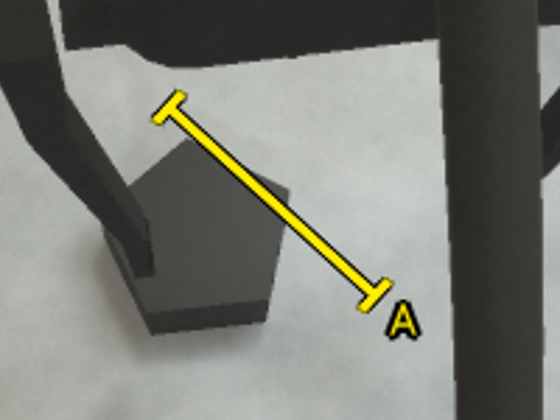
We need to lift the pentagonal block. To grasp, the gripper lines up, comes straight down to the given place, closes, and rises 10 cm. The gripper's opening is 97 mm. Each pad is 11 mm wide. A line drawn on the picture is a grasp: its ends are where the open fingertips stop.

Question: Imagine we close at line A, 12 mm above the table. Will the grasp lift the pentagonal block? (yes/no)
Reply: no
